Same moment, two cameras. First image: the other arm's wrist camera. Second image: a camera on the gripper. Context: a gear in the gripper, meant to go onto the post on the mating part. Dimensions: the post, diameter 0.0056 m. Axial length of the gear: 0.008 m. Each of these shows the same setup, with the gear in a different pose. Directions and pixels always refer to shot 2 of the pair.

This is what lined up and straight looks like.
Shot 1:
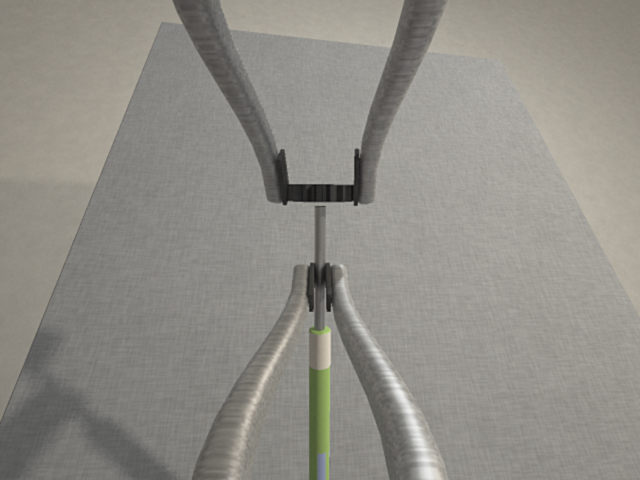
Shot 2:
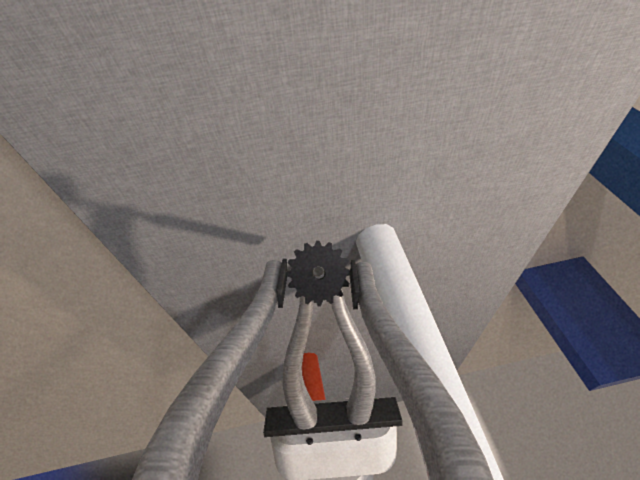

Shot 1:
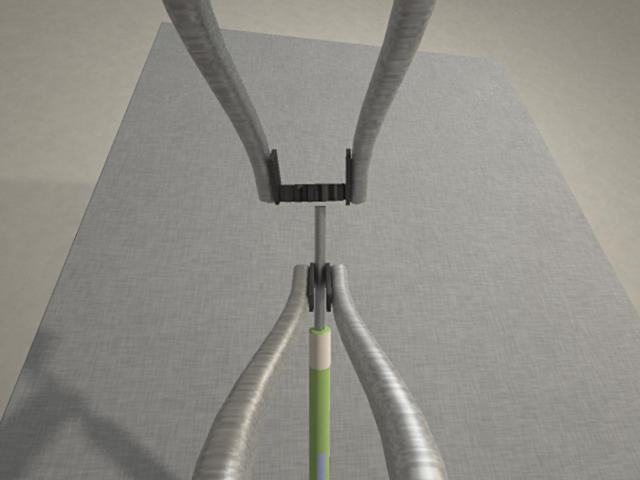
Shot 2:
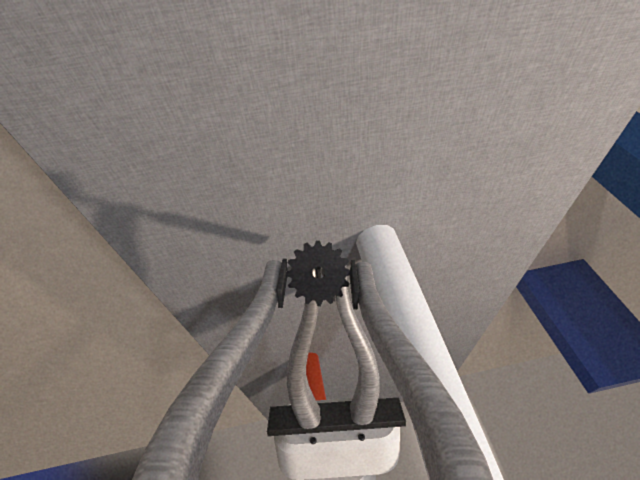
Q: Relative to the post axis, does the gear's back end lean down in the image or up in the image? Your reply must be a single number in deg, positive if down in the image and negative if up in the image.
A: 0
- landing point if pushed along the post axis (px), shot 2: (318, 271)
